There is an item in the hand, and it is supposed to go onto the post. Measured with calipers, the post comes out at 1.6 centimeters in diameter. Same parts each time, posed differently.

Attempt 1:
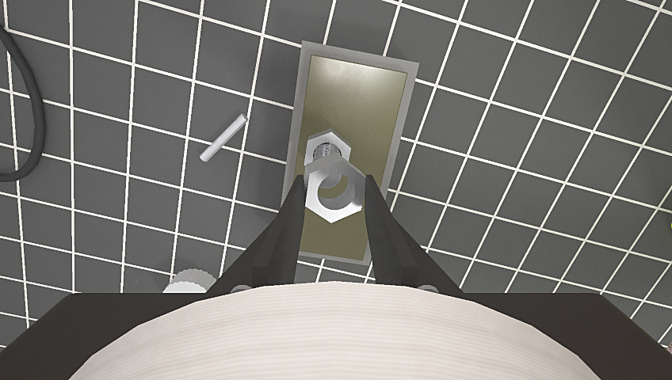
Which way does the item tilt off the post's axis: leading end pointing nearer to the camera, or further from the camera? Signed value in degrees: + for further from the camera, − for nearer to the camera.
-1
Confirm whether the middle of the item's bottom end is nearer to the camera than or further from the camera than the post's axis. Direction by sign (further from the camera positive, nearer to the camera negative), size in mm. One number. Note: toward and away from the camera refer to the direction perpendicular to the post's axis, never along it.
1
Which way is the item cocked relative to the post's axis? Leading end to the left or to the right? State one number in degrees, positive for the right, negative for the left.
-12
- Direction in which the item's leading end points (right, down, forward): [-0.20, -0.38, 0.90]

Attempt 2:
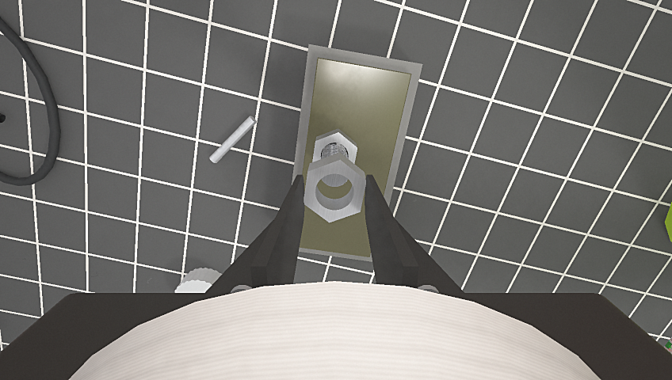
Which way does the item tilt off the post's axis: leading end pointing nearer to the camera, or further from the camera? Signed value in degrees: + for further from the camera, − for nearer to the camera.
0
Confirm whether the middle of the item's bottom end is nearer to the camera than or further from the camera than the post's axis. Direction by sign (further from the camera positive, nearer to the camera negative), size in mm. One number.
0
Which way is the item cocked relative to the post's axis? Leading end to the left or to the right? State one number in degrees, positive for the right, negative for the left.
0
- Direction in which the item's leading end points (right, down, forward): [0.00, -0.36, 0.93]

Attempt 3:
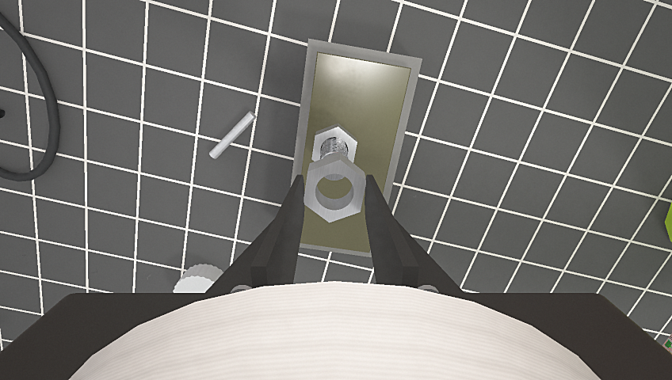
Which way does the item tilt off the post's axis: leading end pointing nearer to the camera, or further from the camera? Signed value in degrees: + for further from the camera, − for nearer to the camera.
0
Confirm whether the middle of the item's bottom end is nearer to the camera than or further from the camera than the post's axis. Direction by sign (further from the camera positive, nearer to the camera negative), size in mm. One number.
3
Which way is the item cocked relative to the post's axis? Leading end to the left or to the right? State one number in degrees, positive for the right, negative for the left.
0
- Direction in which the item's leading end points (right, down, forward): [0.00, -0.36, 0.93]
